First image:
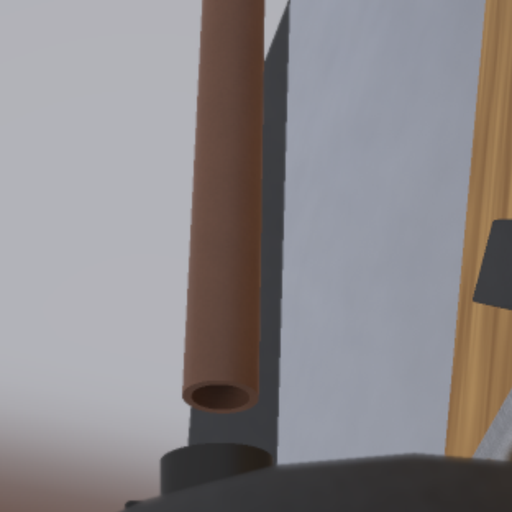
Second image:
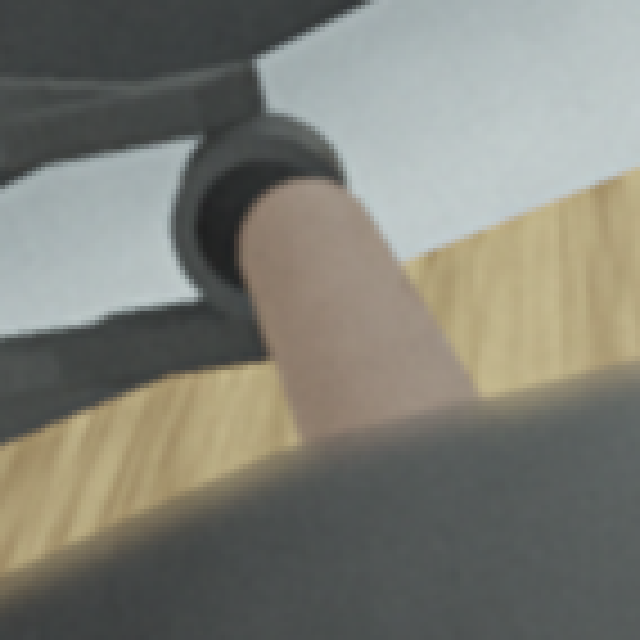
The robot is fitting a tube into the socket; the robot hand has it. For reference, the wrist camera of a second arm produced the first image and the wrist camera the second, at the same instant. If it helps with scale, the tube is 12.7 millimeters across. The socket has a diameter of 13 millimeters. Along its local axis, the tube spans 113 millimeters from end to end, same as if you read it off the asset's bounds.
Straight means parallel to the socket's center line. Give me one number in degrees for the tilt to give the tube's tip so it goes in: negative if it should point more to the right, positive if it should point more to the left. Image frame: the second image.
-4°
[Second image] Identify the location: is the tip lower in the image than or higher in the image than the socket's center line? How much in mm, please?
0.2 mm lower
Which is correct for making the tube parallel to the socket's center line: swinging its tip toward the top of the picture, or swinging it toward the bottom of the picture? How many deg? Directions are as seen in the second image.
3 deg down
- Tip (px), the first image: (220, 397)
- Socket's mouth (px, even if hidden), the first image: (216, 461)
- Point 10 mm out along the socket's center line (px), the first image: (214, 402)
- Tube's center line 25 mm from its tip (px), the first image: (224, 269)
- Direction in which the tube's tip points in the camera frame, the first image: [-0.06, 0.90, -0.44]
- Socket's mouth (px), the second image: (262, 227)
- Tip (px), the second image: (310, 248)
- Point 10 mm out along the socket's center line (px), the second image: (262, 242)
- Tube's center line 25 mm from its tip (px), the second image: (336, 305)
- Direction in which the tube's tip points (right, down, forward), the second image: [-0.08, -0.16, 0.98]
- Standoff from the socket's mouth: 12.5 mm
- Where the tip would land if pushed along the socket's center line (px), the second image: (308, 229)
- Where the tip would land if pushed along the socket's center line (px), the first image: (222, 469)
